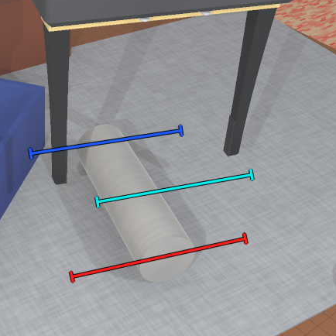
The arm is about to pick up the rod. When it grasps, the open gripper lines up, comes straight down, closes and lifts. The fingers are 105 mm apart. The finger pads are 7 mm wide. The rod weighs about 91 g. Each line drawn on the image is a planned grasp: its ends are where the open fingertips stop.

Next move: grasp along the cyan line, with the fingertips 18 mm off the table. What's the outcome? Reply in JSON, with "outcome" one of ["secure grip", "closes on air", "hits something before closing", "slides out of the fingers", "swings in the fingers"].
{"outcome": "secure grip"}
